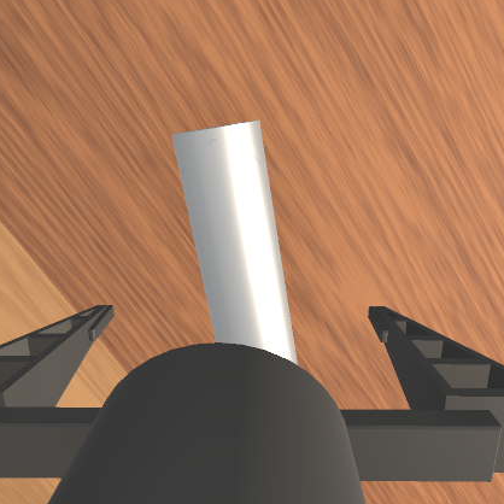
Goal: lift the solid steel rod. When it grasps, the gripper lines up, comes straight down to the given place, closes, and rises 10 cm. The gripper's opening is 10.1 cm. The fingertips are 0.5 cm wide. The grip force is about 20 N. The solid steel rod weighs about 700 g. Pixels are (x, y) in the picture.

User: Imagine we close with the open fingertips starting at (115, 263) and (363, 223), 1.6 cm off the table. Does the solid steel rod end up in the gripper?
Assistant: Yes.
